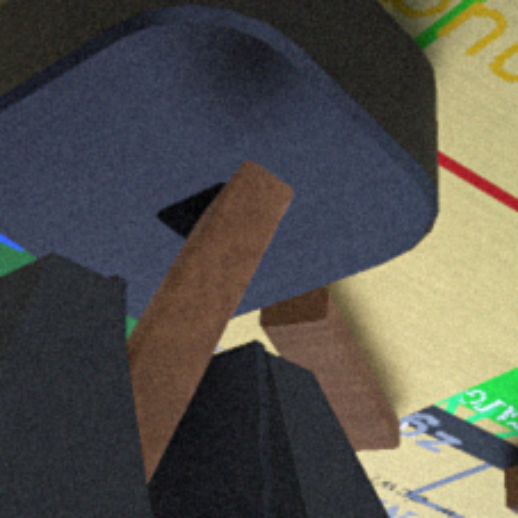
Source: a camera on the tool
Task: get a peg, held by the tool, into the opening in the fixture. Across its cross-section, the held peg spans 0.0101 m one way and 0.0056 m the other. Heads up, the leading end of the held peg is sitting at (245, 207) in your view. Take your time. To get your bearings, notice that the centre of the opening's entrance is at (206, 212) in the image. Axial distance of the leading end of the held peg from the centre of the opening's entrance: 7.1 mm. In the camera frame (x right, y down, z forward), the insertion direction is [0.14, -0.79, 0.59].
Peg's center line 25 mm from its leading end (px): (145, 386)
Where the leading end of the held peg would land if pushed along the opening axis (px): (251, 150)
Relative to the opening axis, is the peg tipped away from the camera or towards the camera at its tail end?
Towards
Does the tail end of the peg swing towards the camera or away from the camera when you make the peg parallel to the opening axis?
Away
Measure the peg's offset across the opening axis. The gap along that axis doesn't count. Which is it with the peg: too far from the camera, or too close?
Too close to the camera, 10.7 mm.
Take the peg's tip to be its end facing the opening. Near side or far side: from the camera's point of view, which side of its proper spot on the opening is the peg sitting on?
Near side
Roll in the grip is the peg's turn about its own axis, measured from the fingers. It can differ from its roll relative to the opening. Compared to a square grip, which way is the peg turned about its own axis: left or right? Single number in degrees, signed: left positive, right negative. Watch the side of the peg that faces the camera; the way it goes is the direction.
23
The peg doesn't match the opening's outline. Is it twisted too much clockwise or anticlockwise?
anticlockwise
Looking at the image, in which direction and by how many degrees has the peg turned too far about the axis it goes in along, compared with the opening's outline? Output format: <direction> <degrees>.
counterclockwise 23
